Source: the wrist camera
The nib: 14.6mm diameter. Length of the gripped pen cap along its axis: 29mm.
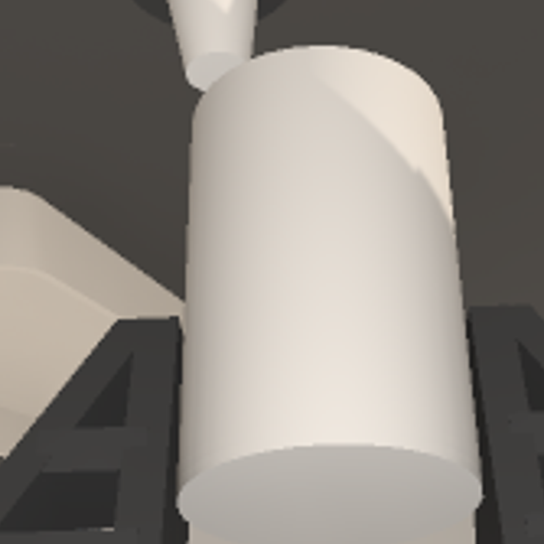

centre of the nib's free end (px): [218, 72]
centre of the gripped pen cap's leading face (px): [317, 128]
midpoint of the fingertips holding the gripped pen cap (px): [324, 334]
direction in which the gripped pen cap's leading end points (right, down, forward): [-0.03, -0.84, 0.54]
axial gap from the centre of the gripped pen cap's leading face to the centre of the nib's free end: 1 mm
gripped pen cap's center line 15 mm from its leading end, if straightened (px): [339, 307]
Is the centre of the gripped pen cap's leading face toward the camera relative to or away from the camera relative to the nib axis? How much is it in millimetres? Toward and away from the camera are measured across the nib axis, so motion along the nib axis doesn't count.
6 mm away
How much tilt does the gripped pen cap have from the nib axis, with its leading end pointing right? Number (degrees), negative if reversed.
+4
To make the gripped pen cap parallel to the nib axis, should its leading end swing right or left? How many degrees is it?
4° left
